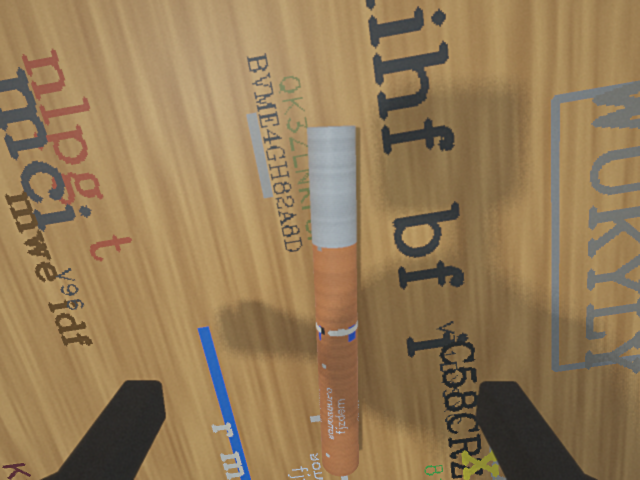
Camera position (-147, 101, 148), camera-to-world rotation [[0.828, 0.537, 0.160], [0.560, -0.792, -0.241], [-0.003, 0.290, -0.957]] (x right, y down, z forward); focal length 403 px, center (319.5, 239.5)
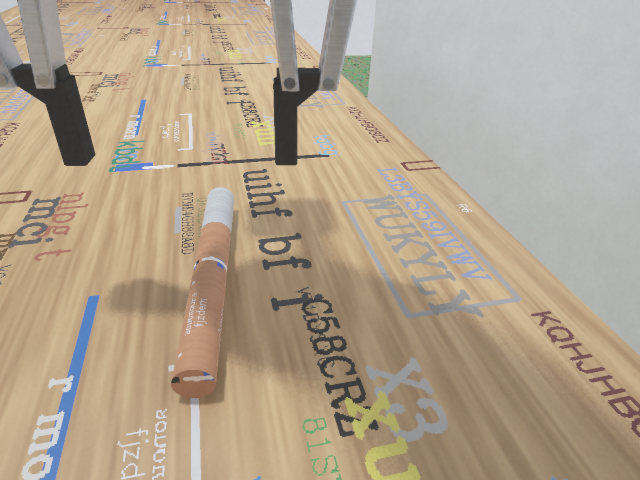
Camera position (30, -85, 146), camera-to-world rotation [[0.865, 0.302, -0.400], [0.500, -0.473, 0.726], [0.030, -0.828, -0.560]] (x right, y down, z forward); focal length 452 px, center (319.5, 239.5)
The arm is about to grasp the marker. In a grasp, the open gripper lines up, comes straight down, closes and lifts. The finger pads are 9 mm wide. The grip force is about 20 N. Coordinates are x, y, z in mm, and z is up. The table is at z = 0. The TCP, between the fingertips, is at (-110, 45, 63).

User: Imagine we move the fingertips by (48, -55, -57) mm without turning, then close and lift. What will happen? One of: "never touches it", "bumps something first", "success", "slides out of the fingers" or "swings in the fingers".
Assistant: success

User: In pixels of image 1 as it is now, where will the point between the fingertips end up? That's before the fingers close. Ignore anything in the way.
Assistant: (341, 451)

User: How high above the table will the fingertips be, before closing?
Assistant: 6 mm
